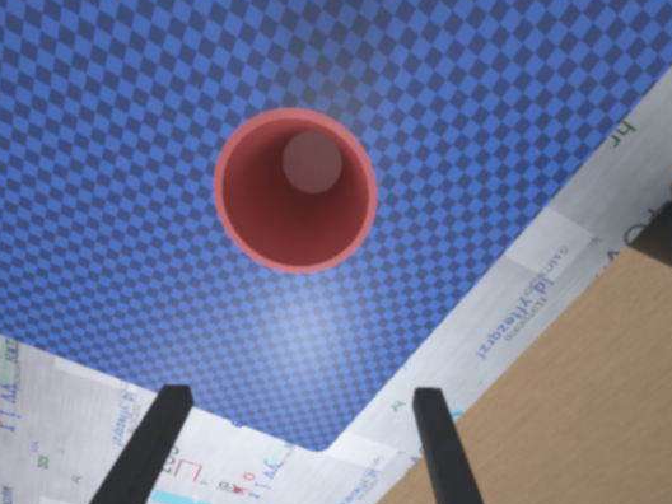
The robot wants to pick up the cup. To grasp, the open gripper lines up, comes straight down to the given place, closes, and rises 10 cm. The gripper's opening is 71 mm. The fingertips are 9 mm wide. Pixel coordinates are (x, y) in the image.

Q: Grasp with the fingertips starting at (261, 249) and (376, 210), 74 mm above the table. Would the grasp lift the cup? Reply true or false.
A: false
